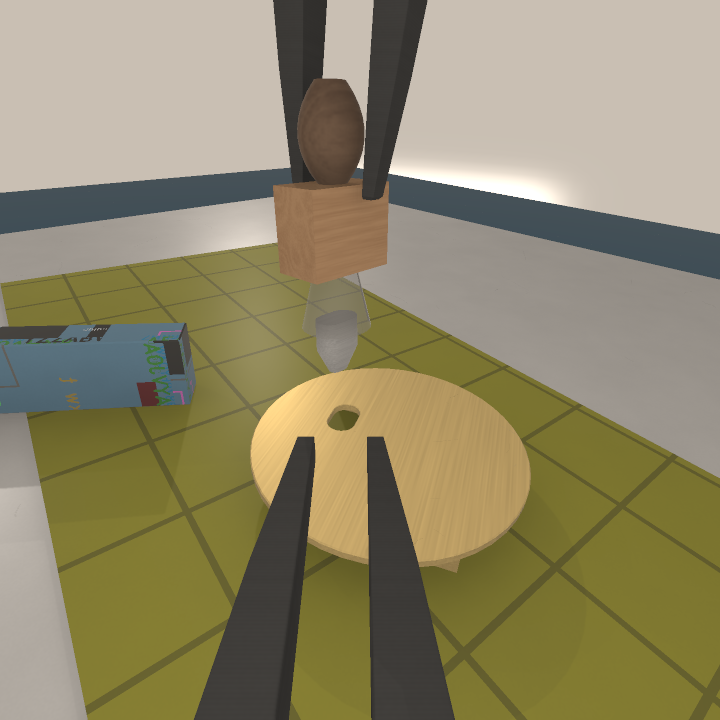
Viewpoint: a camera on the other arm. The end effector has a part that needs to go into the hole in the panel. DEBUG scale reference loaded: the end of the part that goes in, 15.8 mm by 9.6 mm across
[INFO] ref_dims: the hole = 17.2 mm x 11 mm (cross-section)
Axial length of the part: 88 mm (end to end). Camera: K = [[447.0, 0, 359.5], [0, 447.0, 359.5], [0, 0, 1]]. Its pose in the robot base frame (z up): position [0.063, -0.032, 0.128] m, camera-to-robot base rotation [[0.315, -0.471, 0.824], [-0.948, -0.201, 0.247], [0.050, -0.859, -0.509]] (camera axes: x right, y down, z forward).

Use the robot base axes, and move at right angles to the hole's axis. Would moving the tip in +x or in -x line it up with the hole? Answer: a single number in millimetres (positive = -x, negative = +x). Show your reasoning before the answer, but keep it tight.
Move right ≈ 2.9 mm, along [0.33, -0.94, 0.00]
Move away from the camera ≈ 6.9 mm, along [0.94, 0.33, 0.00]
x: 2.9 × 0.33 + 6.9 × 0.94 = 7.4 mm
Answer: -7.4
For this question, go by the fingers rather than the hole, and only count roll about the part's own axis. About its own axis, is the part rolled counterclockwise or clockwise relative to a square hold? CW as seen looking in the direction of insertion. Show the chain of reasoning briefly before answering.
Across its tip, its midline runs from (330, 371) to (345, 365)
Square in the fingers, that would run from (333, 372) to (342, 364)
So it's rolled about 19° clockwise
Answer: clockwise
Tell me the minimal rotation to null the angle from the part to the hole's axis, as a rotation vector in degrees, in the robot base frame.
[4, -2, 0]
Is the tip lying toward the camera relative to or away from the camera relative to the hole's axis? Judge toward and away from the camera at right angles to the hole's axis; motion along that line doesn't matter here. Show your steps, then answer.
Tip at (338, 368), hole at (343, 416)
Gap along the axis ≈ 27.1 mm
Pushed straight in, it lands at (336, 427)
Its miss has a component of 11.0 px toward the camera
Scale that way ≈ 1.59 px/mm
Offset = 11.0 / 1.59 = 6.9 mm
Answer: toward
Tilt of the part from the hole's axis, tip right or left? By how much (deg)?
right, 3°
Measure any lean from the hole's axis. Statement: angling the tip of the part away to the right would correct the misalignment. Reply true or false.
false
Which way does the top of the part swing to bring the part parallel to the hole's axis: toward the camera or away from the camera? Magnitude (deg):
toward, 3°
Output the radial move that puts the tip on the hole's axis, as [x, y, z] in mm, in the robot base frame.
[7.5, -0.4, 0.0]
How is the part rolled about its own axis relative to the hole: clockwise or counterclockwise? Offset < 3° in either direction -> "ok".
clockwise
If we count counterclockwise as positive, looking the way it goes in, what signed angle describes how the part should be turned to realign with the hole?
26°
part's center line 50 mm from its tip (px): (334, 224)
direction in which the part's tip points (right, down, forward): [0.00, 0.89, 0.46]
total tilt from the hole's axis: 5°
